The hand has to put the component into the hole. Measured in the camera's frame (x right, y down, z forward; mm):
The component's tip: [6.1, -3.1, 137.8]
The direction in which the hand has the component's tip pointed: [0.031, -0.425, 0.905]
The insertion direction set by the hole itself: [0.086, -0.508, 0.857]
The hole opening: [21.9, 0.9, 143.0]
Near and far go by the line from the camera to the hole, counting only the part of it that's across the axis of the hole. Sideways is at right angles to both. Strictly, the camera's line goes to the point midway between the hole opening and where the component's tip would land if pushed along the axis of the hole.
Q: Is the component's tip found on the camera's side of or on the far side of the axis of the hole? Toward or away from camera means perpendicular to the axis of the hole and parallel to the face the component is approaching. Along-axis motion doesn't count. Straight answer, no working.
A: Camera's side

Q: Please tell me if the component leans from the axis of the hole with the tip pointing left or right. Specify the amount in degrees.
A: Left, 3°

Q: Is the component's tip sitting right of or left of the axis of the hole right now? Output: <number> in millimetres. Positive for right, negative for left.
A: -15.2

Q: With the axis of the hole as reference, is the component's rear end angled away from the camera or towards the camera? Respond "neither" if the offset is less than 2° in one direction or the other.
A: Towards
